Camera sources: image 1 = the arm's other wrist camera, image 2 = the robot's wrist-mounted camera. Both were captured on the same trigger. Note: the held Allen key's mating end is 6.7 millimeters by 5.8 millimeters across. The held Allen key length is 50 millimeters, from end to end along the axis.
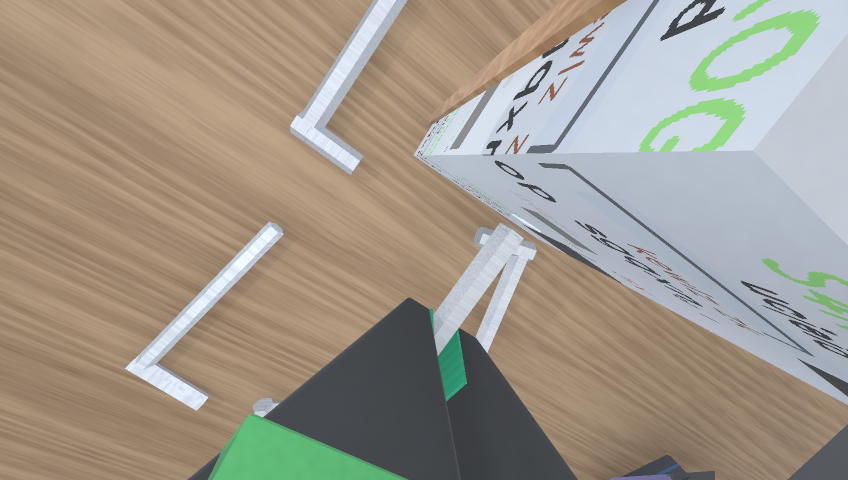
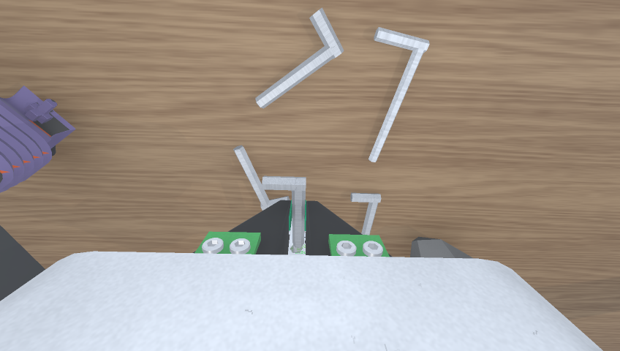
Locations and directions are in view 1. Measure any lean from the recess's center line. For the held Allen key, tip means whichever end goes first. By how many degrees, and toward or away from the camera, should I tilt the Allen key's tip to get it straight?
6 degrees, toward the camera.

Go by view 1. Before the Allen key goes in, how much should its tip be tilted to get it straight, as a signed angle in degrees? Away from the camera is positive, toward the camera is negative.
-6°

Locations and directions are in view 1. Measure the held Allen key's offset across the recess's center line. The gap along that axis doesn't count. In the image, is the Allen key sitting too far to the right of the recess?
No
